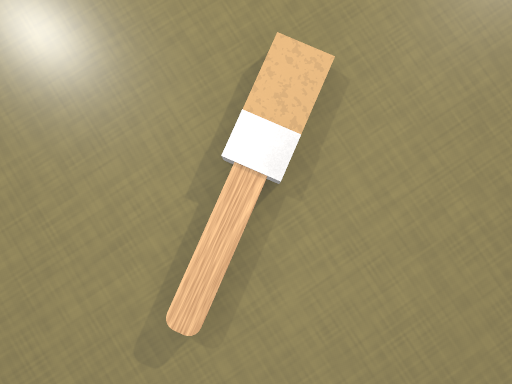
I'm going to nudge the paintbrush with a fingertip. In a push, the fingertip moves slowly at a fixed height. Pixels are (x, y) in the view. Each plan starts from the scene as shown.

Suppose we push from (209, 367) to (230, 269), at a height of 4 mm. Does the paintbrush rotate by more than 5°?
No

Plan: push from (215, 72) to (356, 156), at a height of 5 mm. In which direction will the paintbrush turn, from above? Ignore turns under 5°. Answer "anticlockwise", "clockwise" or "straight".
clockwise

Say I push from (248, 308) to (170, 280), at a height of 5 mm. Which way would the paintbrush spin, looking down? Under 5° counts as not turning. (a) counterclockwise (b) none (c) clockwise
c

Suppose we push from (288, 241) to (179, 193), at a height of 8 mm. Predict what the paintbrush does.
It slides, and turns clockwise by about 35° (seen from above).

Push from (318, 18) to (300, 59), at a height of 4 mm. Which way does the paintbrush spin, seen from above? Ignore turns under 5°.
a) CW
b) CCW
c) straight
c
